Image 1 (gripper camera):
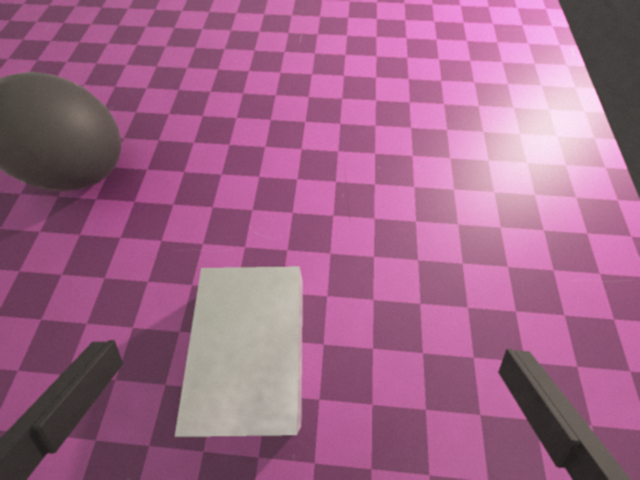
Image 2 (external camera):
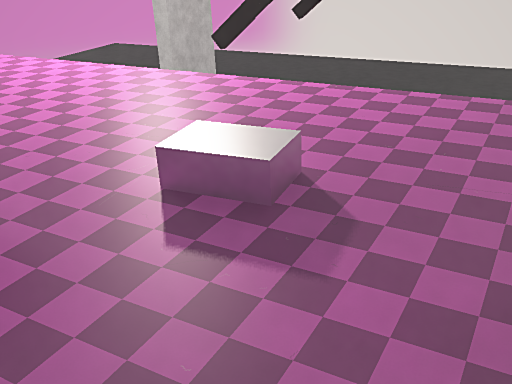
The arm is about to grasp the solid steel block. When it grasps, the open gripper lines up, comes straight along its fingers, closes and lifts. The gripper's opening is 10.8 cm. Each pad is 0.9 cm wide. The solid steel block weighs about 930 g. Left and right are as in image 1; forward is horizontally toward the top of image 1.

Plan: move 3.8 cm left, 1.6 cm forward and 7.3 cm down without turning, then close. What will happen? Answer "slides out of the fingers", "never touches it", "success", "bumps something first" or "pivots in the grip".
success
